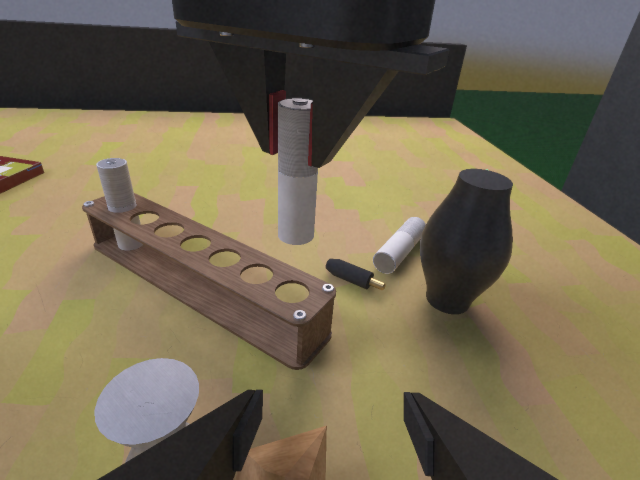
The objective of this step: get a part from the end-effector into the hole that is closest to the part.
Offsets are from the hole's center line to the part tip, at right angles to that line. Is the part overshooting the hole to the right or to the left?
right

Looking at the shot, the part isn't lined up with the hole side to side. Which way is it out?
Right

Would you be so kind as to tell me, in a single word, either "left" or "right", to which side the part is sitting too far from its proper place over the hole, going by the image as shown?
right

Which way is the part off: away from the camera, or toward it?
away
